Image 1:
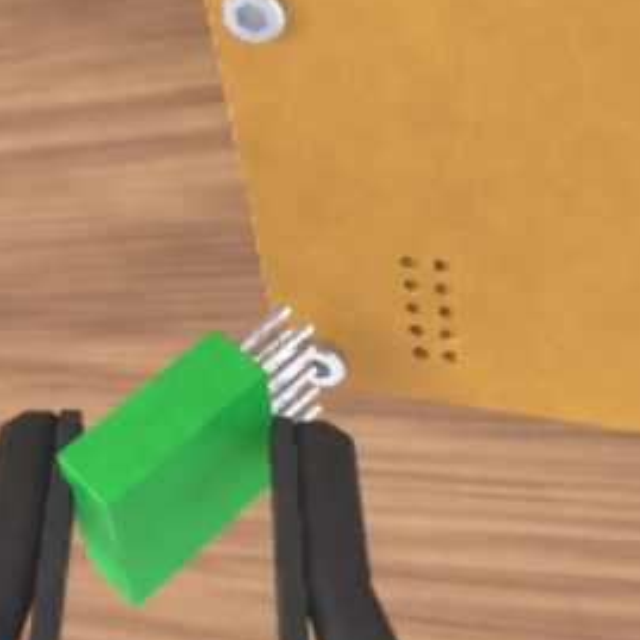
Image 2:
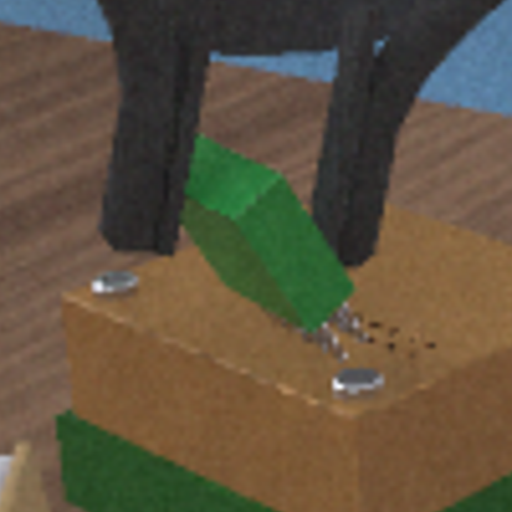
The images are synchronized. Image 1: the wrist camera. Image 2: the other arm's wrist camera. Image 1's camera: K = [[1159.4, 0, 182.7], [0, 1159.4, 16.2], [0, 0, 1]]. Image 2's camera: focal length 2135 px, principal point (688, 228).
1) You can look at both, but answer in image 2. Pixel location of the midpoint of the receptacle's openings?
(382, 335)
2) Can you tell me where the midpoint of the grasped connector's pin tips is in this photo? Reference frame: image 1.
(301, 358)
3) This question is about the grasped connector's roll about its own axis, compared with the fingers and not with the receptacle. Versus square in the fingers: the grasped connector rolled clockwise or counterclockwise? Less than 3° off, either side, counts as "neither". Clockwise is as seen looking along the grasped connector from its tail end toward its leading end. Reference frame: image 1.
Counterclockwise
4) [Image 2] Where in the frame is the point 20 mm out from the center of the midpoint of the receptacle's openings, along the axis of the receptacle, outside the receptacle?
(375, 196)
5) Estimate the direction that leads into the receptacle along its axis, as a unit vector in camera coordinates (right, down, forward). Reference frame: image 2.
[0.00, 0.93, 0.37]
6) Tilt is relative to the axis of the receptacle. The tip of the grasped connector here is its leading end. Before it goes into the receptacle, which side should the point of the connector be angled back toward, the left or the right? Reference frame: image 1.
It should be angled back toward the left.
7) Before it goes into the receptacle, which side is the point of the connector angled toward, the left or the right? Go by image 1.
It's angled toward the right.
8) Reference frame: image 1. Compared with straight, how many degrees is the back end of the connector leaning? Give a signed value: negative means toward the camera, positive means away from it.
+9°
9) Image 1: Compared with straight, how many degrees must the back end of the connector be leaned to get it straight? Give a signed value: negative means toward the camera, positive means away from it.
-9°
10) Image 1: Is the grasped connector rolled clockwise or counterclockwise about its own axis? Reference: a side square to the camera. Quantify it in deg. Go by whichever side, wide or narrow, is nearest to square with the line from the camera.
30° counterclockwise
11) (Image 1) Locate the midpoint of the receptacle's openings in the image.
(429, 311)
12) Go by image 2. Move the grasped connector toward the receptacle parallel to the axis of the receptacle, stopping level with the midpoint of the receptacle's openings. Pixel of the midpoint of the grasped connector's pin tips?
(321, 375)
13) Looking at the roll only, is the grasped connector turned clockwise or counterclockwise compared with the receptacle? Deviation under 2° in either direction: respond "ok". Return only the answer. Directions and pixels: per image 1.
Clockwise
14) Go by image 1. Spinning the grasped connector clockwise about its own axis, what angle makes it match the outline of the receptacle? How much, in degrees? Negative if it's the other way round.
-6
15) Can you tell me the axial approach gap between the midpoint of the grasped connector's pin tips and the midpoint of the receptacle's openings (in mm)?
6.4
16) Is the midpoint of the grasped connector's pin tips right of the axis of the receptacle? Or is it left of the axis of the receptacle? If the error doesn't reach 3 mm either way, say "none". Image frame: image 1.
Left
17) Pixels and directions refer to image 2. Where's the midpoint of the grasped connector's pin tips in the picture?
(318, 330)
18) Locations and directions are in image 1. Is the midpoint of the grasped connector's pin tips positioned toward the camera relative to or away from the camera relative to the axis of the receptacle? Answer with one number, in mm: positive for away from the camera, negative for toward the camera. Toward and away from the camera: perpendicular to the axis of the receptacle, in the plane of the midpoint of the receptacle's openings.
6.7
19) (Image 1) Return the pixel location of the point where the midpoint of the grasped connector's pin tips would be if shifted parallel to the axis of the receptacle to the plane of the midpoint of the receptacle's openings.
(315, 315)
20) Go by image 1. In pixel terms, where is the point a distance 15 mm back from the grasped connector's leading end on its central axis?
(202, 443)
